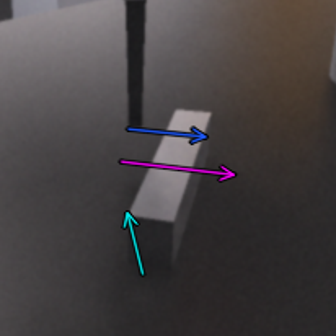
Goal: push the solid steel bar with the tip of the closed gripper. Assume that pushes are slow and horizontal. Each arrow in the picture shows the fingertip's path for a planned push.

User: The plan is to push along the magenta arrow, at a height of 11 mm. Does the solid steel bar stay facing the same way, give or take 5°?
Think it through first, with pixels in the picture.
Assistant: The push goes from (121, 161) to (233, 174).
In the picture, it goes mostly right.
The center of mass is at (174, 179). Projected to the push's height, it's at (174, 186).
The push's line passes above the center of mass.
Pushing right, above the center of mass, turns it clockwise.
Answer: No.
